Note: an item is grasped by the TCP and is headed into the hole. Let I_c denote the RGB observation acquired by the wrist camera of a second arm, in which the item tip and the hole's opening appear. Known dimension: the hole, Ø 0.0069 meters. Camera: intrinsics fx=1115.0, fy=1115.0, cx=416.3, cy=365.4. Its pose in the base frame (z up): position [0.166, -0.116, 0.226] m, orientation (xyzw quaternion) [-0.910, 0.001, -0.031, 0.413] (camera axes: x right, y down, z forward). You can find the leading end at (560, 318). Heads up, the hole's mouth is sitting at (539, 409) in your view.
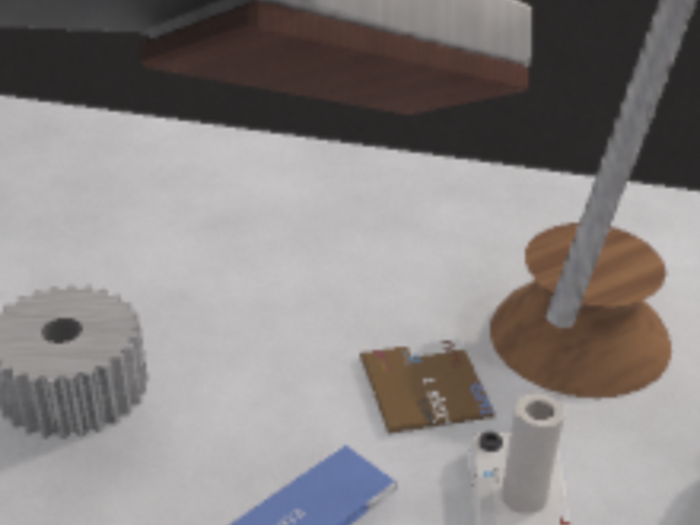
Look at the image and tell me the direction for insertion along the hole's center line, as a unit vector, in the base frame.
[0.00, 0.00, -1.00]
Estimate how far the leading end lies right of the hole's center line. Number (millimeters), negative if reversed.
1
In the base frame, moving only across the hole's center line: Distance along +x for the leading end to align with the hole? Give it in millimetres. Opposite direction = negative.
-1
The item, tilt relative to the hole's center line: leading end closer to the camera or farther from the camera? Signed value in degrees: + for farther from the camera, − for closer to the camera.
-2
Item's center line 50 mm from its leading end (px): (630, 128)
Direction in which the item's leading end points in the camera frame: [-0.20, 0.74, 0.64]
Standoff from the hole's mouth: 29 mm
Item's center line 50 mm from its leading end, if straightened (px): (594, 124)
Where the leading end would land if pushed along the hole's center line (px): (543, 410)
